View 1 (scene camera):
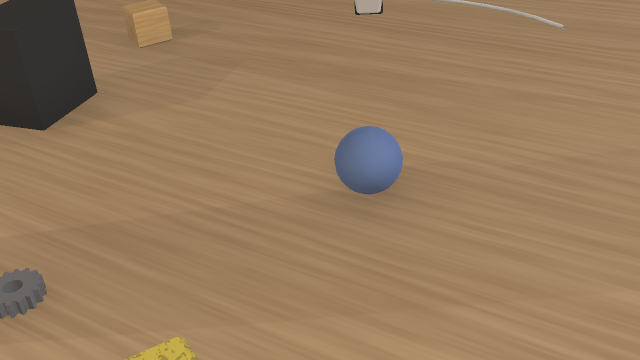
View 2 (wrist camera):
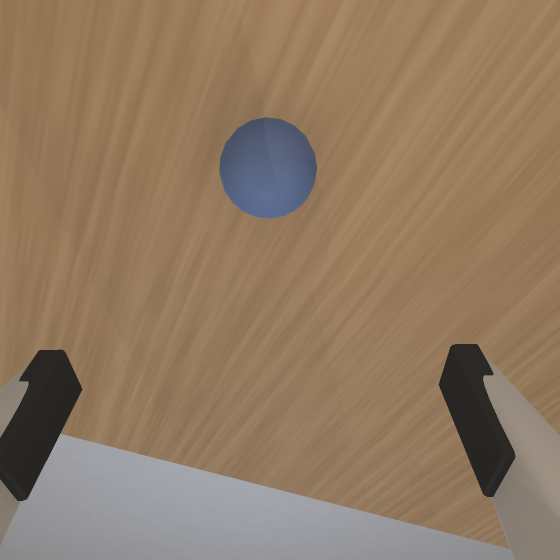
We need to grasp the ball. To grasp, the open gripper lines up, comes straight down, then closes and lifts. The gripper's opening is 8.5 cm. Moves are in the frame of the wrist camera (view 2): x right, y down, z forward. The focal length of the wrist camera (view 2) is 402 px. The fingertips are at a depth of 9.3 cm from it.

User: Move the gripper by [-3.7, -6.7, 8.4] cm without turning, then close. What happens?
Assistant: A finger hits the ball on the way in.

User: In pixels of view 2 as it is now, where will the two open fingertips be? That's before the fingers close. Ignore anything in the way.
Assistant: [88, 174] and [280, 171]

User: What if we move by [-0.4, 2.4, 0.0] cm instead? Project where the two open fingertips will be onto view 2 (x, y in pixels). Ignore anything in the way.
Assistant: [58, 474] and [426, 470]

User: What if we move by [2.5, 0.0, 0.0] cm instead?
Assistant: [182, 369] and [552, 364]
